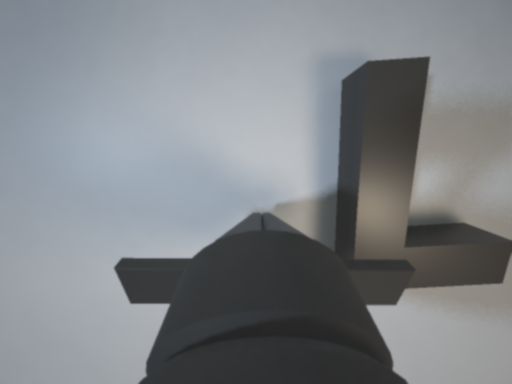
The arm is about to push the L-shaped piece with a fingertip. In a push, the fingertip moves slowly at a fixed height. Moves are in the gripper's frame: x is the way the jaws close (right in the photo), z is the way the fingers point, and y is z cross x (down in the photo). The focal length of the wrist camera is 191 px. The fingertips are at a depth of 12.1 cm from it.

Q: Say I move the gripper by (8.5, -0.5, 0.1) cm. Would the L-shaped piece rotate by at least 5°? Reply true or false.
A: false

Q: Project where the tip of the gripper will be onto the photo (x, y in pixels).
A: (397, 212)

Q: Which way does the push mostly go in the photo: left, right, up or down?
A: right

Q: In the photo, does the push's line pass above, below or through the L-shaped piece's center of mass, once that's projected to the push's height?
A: Through it

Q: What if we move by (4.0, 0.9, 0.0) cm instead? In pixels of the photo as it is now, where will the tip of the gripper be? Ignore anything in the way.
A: (321, 230)

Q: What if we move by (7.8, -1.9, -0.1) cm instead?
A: (394, 194)
